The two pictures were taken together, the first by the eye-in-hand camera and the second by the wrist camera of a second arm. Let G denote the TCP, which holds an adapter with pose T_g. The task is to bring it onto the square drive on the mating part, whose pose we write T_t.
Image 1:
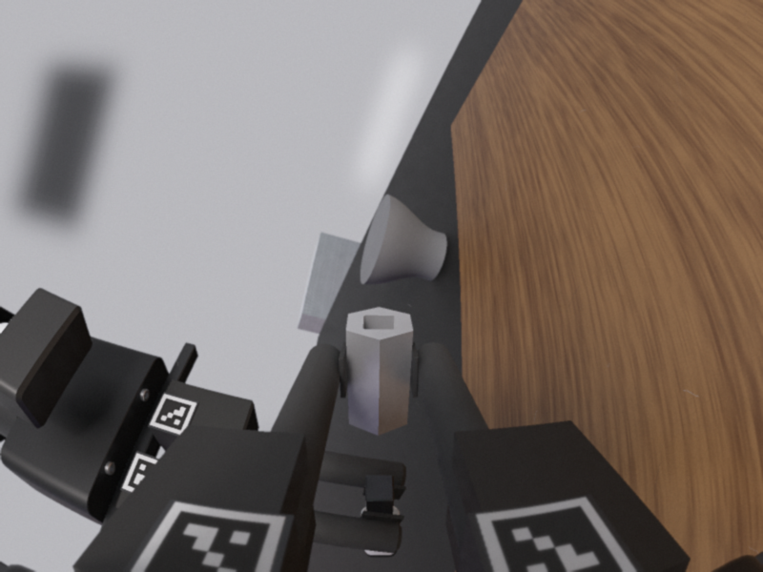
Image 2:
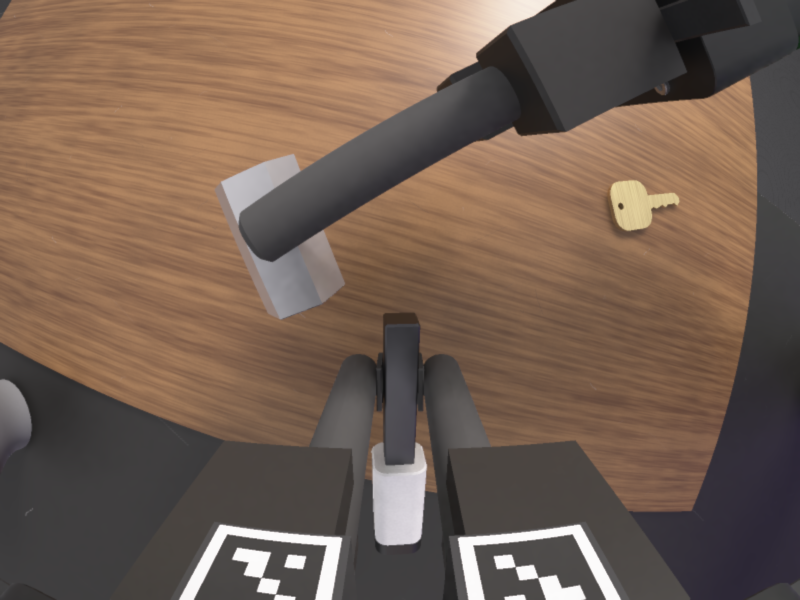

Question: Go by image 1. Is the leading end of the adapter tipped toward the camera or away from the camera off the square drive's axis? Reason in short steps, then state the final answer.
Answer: Leading end at (377, 414)
30 mm back along its center line: (379, 340)
If it were straight, that would be at (377, 363)
The difference has a component of 26.3 px away from the camera
At about 2.53 px/mm, that's 26.3 / 2.53 = 10.4 mm
Its tail end leans asin(10.4 / 30) = 20° that way, so its leading end points toward the camera
So: Toward
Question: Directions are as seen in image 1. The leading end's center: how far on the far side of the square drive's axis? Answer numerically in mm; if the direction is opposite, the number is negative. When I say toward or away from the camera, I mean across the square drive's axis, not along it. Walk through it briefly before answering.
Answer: Image 1: leading end at (377, 414), square drive at (379, 487)
Image 2: leading end at (306, 300), square drive at (401, 318)
Let g be the gap along the axis, d the offset away from image 1's camera, and s the offset to the right in image 1
s ≈ -0.1 mm
In image 1 it looks 26.0 mm out along the axis: 0.33 g + 0.94 d = 26.0
In image 2 it looks 4.3 mm out along the axis: 0.93 g - 0.04 d + 0.37 s = 4.3
Solving: g = 5.8 mm, d = 25.6 mm
So: 25.6
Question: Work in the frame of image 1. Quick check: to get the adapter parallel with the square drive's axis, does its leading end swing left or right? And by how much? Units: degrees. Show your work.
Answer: Leading end at (377, 414)
30 mm back along its center line: (379, 340)
If it were straight, that would be at (377, 363)
The difference has a component of 2.5 px right
At about 3.3 px/mm, that's 2.5 / 3.3 = 0.8 mm
Its tail end leans asin(0.8 / 30) = 2° that way, so its leading end points left
So: Right, 2°
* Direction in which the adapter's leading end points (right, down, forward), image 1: [-0.02, 0.94, 0.35]
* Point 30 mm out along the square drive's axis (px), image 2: (403, 207)
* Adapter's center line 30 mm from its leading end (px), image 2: (261, 194)
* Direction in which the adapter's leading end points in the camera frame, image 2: [0.33, 0.89, 0.32]
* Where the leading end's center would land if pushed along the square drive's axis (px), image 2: (307, 320)
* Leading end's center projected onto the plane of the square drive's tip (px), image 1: (378, 422)
